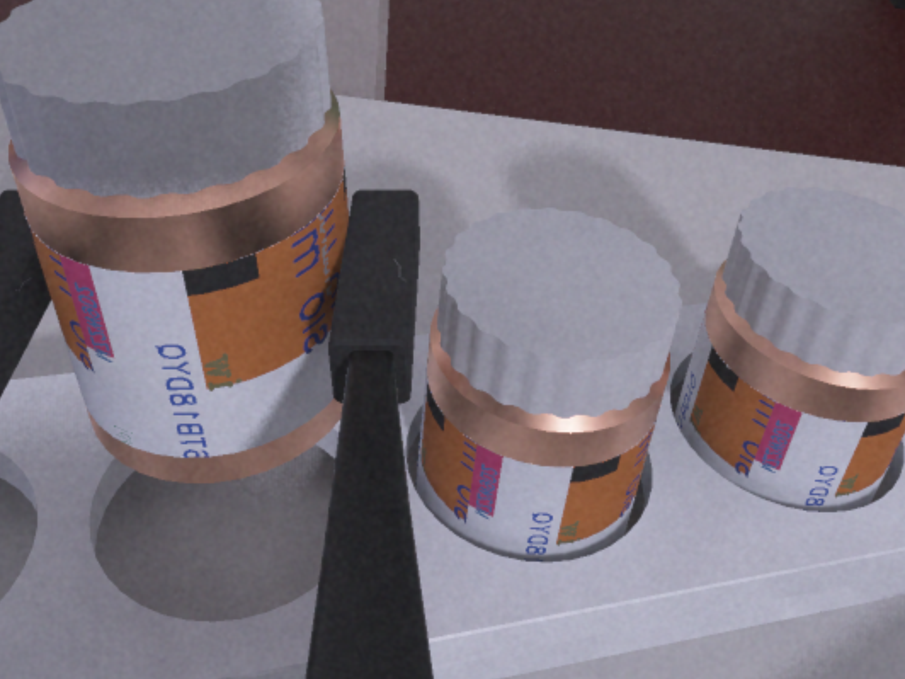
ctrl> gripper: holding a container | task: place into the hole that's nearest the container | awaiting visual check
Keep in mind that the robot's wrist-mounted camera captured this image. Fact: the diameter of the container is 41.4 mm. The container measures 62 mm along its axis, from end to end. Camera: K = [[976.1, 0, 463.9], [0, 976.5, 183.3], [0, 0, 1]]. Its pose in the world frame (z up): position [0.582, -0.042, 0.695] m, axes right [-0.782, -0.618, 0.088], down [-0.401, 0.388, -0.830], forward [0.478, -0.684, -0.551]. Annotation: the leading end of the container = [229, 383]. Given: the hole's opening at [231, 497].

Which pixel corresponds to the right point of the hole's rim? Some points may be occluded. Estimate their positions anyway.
[364, 479]
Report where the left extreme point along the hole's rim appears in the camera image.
[89, 517]
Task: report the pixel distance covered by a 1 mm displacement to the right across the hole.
6.0
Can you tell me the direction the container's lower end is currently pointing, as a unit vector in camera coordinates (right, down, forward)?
[0.00, 0.82, 0.57]
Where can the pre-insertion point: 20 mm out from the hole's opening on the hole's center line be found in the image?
[226, 417]
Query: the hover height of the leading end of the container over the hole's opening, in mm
28.3 mm
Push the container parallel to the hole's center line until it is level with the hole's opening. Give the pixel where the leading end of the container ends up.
[236, 501]
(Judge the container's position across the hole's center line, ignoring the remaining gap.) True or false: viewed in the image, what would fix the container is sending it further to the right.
False
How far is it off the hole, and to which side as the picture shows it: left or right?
0.8 mm to the right
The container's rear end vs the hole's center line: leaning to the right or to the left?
Left
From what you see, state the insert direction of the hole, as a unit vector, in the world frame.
[0.00, 0.00, -1.00]
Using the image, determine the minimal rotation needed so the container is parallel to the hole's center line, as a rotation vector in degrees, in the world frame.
[4, -3, 0]
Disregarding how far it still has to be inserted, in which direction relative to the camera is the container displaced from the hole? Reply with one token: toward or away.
toward
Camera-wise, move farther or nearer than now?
Farther
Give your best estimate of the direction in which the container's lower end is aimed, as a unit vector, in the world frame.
[-0.06, -0.07, -1.00]
